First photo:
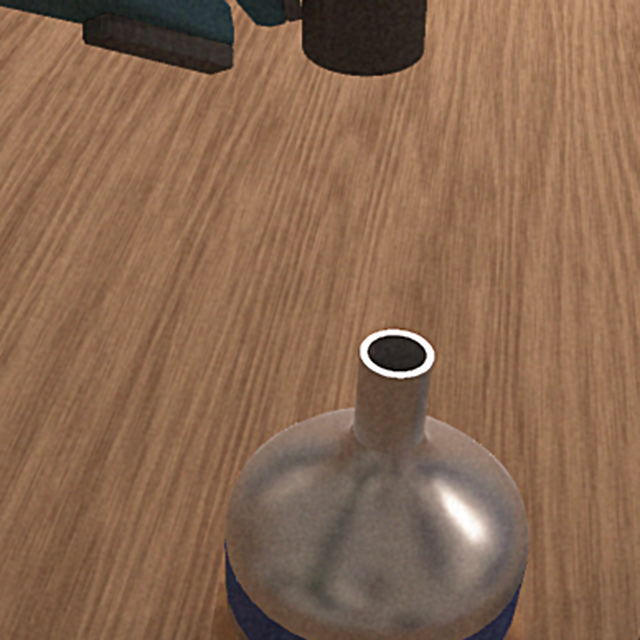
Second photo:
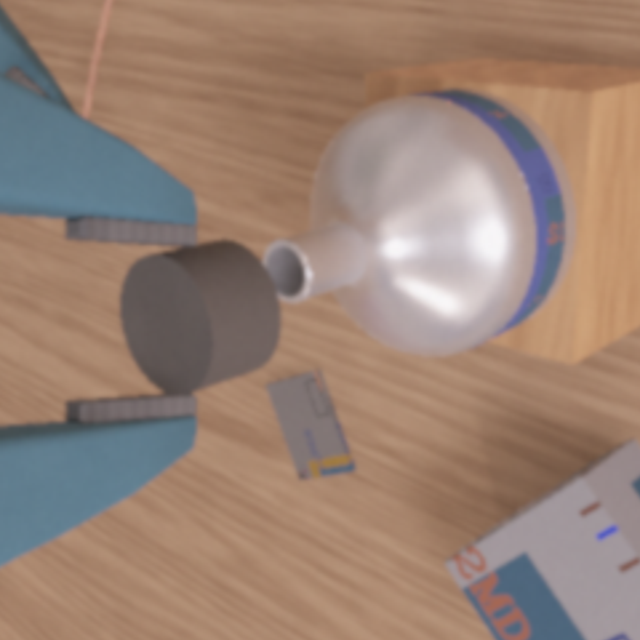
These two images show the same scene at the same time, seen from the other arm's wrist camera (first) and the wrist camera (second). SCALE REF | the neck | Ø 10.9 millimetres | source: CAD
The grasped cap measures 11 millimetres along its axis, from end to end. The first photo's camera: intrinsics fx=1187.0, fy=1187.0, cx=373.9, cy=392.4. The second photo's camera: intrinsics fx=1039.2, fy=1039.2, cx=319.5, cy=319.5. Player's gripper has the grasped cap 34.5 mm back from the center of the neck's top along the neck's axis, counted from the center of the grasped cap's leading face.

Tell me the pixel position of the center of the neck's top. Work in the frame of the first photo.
(397, 353)
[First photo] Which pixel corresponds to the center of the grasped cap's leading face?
(363, 49)
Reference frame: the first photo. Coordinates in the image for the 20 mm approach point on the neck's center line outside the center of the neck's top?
(410, 236)
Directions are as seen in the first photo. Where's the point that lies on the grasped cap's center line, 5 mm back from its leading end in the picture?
(364, 15)
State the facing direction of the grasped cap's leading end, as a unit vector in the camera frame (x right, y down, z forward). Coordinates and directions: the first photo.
[-0.03, 0.75, 0.66]
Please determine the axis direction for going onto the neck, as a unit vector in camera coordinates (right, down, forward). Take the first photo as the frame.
[-0.07, 0.75, 0.65]
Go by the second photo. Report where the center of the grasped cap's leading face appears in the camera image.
(234, 306)
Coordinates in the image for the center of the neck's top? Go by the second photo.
(285, 271)
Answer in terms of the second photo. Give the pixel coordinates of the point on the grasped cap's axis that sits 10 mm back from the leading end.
(172, 323)
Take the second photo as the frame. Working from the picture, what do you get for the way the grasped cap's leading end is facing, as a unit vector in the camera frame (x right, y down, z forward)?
[0.68, -0.21, 0.70]
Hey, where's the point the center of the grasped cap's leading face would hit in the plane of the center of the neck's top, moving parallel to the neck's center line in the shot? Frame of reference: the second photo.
(402, 249)
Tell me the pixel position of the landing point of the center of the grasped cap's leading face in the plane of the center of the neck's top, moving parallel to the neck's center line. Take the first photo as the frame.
(348, 252)
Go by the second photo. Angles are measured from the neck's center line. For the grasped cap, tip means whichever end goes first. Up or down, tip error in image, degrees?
Down 2°
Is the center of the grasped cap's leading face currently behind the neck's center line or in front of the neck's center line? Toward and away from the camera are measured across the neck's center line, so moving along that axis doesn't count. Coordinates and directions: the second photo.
in front
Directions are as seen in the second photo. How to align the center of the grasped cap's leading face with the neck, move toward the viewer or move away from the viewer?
away
